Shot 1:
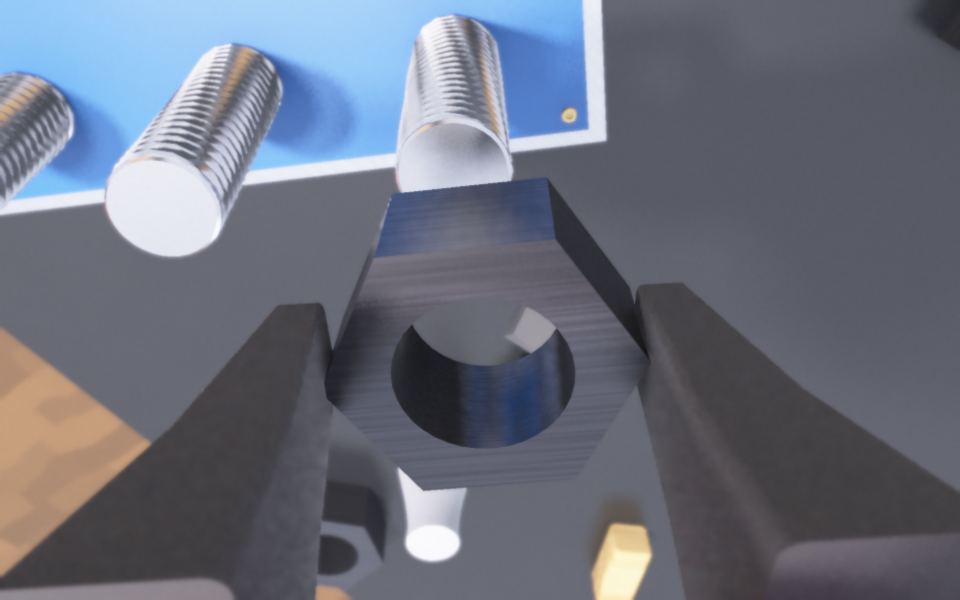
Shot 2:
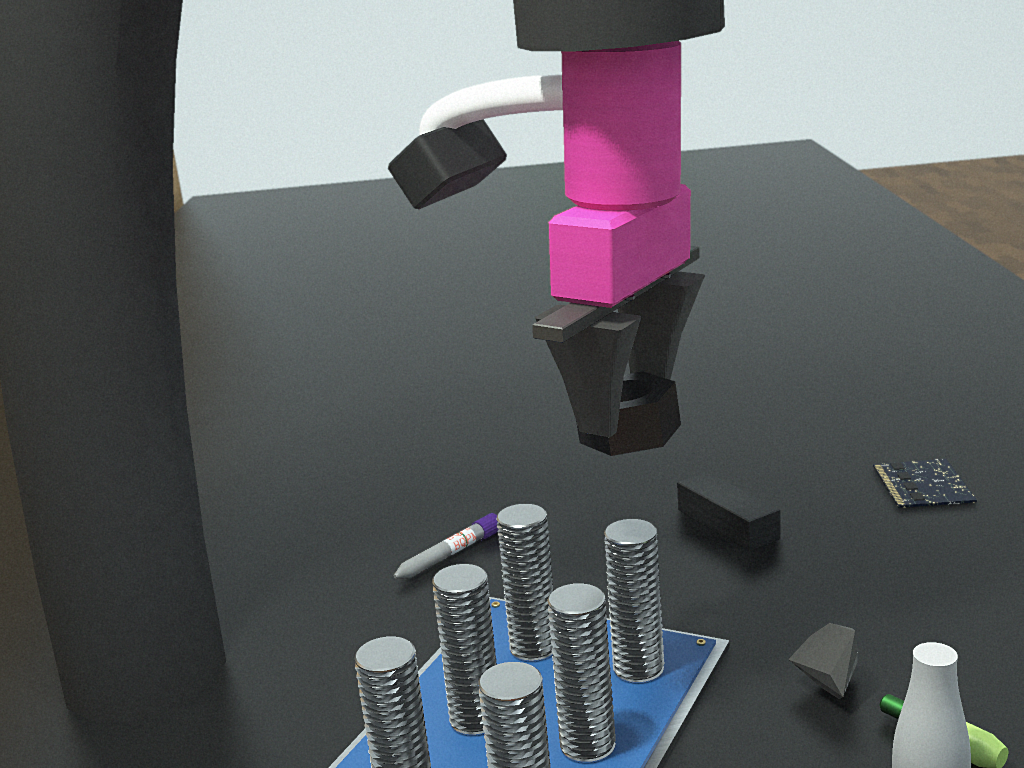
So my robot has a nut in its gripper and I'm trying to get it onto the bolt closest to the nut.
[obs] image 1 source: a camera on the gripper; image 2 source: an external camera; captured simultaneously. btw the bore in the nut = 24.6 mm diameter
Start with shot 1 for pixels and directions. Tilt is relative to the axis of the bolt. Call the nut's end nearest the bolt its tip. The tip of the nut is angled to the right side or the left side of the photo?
It is angled to the right side.

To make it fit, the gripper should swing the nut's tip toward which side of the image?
Left

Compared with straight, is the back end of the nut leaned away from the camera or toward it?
Toward the camera

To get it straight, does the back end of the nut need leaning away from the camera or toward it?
Away from the camera

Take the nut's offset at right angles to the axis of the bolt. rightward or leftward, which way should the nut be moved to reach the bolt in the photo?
leftward

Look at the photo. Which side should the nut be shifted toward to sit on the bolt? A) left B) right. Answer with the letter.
A

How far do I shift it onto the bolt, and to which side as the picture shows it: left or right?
5 mm to the left
